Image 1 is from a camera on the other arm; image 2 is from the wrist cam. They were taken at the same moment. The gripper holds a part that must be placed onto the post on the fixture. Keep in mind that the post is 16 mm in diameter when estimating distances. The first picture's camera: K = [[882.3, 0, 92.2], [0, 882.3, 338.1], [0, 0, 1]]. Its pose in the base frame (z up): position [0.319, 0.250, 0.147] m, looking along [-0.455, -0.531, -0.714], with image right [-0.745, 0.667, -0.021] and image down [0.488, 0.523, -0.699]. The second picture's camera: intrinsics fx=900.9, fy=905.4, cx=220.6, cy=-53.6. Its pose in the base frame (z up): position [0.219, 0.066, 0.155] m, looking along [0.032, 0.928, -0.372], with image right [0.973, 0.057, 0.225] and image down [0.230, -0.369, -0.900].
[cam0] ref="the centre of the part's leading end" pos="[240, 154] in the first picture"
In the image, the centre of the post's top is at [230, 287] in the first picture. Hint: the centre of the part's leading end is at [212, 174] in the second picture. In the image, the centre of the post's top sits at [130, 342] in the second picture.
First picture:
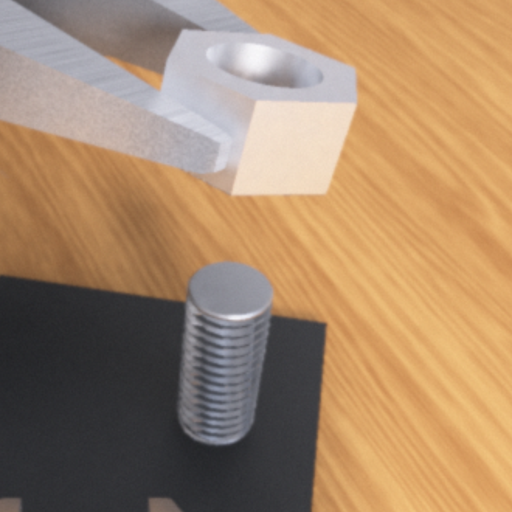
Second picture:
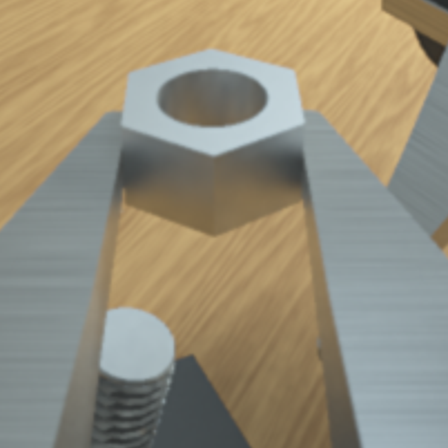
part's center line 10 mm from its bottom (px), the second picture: [212, 117]
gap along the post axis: 0.0329 m
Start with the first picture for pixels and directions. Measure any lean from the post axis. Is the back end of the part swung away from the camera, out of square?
Yes
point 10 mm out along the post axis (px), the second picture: [142, 295]
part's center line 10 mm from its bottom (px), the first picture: [258, 89]
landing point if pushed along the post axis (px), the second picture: [169, 334]
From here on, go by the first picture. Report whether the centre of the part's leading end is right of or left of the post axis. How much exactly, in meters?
left, 0.0009 m
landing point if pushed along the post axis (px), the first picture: [222, 313]
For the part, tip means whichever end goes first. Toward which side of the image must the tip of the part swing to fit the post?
Right
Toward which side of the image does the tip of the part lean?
Left
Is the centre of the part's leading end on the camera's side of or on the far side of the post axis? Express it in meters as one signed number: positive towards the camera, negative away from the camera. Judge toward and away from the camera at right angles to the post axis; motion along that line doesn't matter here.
0.0069
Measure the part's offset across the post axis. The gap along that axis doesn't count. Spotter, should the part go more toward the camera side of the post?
No
